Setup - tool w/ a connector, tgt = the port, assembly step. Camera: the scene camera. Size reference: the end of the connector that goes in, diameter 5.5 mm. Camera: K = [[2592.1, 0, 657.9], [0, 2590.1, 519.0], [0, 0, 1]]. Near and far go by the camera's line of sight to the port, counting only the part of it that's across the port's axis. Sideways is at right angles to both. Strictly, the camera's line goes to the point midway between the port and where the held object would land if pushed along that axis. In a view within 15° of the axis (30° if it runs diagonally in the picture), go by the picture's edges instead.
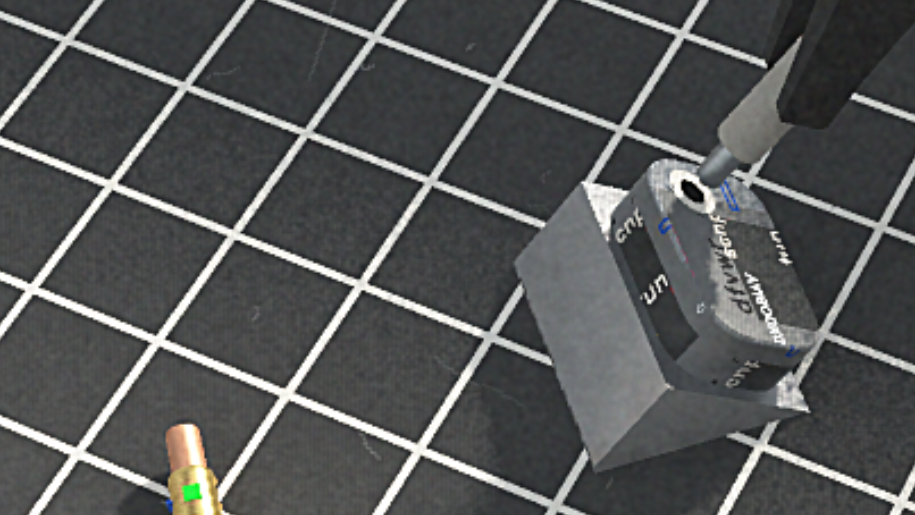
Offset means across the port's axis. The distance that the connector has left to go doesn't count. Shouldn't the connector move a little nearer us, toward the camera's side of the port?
Yes
